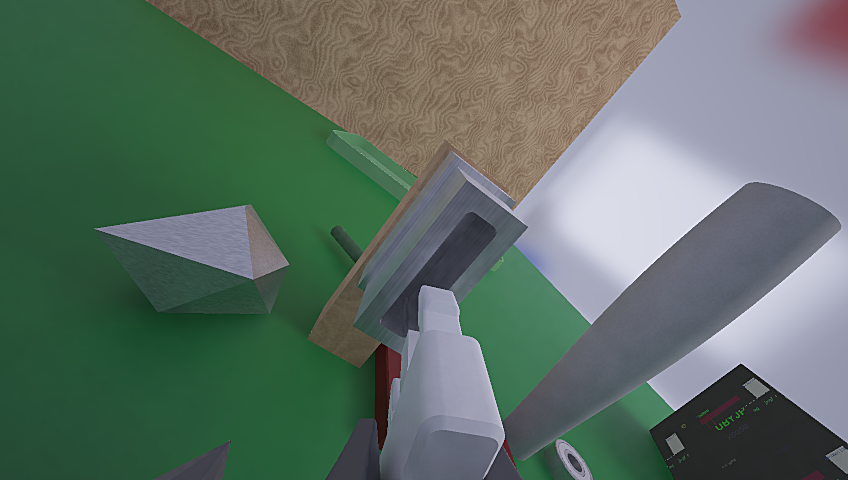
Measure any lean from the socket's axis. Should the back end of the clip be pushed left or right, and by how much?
Left, 2°

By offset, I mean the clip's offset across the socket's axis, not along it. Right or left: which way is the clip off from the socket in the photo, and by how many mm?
Left, 3.7 mm

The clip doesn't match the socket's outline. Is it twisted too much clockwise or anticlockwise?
anticlockwise

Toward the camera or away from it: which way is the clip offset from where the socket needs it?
Away
